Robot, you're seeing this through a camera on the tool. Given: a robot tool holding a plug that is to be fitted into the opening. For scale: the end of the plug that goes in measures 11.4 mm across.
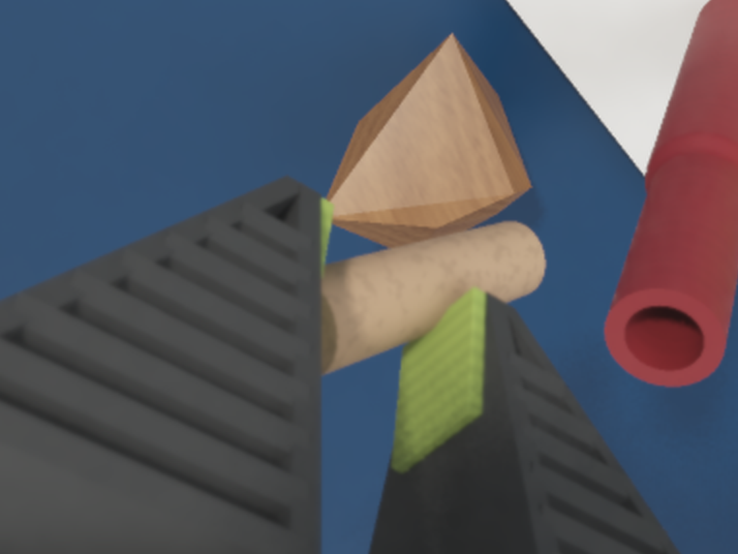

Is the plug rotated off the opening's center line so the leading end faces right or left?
Right
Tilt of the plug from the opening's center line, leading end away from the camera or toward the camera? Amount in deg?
Away, 12°
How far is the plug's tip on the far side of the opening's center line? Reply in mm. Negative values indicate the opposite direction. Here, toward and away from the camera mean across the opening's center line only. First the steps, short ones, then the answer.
Leading end at [513, 258], opening at [664, 338]
Gap along the axis ≈ 9.2 mm
Pushed straight in, it lands at [529, 224]
Its miss has a component of 62.9 px toward the camera
Scale that way ≈ 5.58 px/mm
Offset = 62.9 / 5.58 = 11.3 mm
Answer: -11.3
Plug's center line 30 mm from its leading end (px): [365, 305]
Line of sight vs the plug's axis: 38°
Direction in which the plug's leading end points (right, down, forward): [0.62, -0.16, 0.77]
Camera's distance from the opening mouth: 17.9 cm
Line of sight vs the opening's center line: 37°
